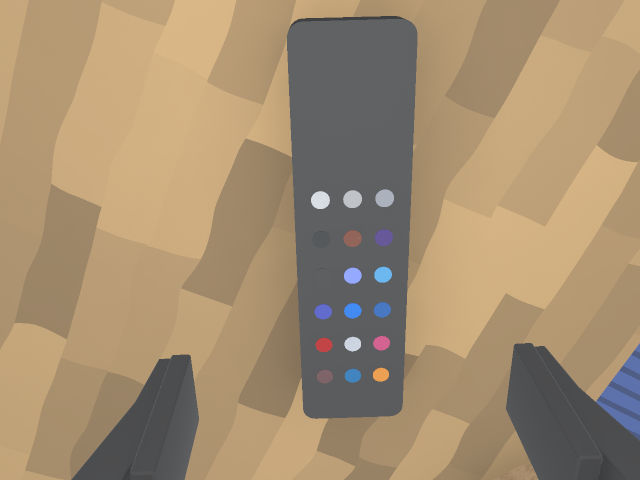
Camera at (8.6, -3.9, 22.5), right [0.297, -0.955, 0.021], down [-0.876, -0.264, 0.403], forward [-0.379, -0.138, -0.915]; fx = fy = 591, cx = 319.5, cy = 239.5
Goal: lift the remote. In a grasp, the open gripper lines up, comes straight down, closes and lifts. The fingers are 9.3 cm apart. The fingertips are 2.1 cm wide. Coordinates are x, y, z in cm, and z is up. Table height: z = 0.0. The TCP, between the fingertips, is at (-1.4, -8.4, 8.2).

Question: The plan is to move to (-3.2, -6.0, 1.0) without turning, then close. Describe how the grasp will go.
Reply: A finger hits the remote on the way in.
